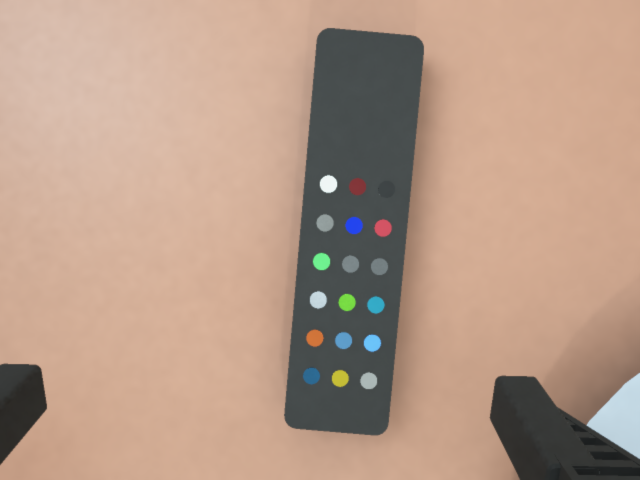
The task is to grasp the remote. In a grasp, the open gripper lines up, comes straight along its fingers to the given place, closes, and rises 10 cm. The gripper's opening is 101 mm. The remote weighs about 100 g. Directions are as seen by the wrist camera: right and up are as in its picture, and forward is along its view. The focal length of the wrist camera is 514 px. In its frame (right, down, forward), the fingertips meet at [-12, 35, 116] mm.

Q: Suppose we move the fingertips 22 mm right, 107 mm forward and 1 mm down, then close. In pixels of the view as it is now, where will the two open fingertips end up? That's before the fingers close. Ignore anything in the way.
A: [228, 318] and [460, 323]

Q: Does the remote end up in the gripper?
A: Yes

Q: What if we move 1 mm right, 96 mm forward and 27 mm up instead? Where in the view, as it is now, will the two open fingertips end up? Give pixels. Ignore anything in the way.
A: [172, 255] and [417, 261]
